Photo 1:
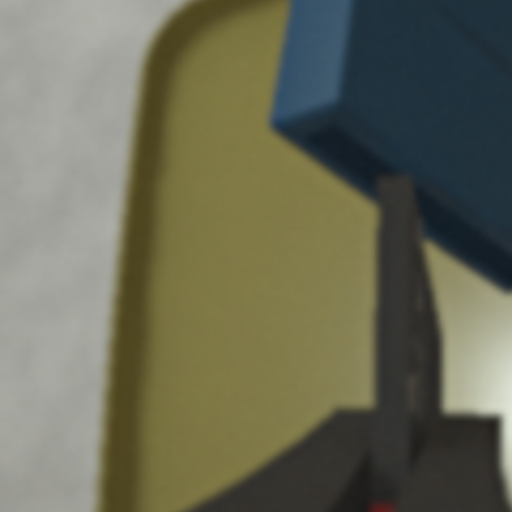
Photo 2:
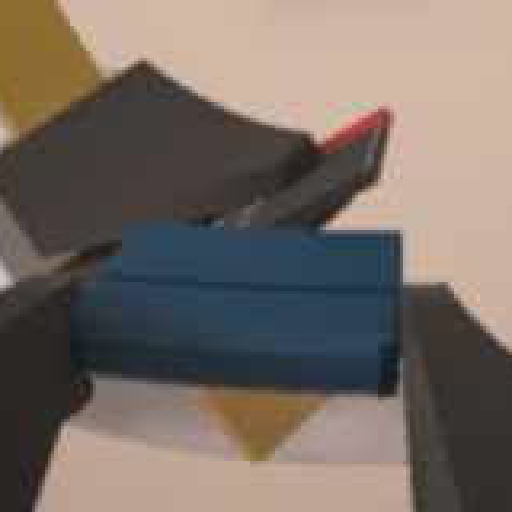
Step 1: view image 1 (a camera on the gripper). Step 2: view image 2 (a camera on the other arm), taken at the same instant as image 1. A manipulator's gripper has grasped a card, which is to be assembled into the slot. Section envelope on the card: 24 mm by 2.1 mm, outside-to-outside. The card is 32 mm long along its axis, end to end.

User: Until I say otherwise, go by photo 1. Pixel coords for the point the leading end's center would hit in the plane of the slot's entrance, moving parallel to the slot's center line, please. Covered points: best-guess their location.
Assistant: (416, 224)
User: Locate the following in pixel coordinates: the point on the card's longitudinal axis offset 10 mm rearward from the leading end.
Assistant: (413, 390)
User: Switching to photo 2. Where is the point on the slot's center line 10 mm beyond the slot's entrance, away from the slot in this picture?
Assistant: (281, 219)
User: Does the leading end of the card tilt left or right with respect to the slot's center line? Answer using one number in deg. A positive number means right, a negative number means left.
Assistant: -3
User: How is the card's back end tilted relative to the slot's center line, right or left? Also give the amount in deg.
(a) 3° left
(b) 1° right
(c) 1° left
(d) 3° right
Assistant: d
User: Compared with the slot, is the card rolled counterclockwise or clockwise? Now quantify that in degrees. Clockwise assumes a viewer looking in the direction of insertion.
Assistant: Clockwise, 32°
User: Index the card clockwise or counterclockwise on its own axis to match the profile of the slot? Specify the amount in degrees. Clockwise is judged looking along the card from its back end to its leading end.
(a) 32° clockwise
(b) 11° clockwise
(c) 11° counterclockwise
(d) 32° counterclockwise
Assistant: d
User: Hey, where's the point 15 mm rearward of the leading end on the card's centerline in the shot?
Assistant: (299, 187)
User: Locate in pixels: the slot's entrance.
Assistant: (268, 254)
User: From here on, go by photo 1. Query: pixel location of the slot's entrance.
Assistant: (431, 213)
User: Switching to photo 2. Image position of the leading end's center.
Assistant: (278, 227)
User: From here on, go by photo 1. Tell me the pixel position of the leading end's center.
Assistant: (413, 261)
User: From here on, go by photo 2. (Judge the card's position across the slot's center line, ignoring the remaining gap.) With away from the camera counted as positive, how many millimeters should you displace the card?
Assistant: 2.0 mm
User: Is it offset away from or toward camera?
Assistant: Toward
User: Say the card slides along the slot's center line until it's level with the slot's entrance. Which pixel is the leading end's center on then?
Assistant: (274, 238)
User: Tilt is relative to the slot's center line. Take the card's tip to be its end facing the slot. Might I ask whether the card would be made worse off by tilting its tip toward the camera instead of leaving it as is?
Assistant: Yes
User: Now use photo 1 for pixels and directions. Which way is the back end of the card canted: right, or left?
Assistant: It's canted right.
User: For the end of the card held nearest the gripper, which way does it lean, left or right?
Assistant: right
